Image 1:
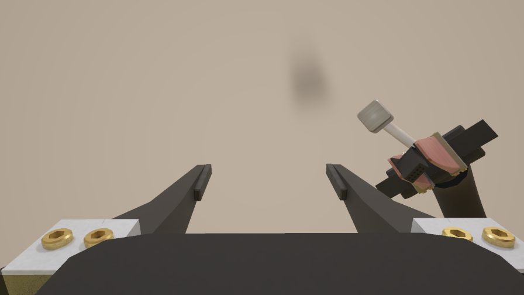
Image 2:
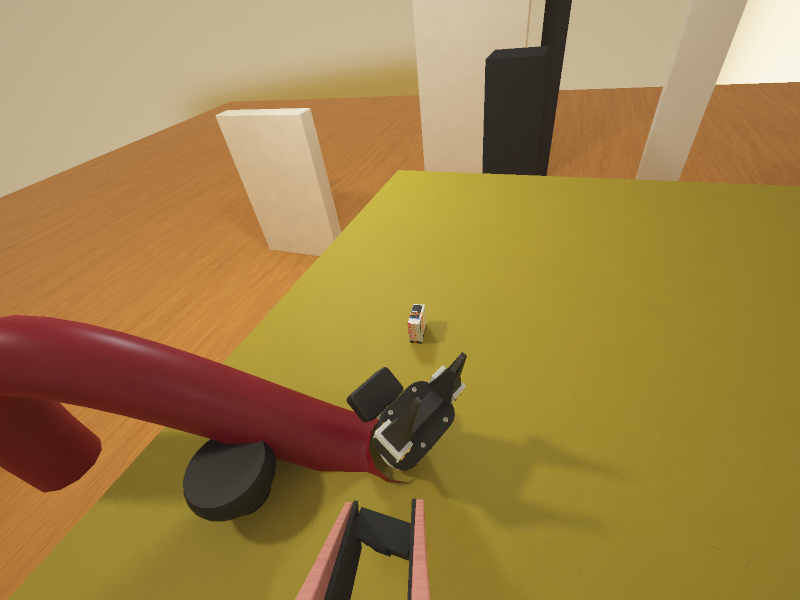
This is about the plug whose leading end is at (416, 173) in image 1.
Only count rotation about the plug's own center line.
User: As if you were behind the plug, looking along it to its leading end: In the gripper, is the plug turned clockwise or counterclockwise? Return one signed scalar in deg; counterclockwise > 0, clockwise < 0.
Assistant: -18
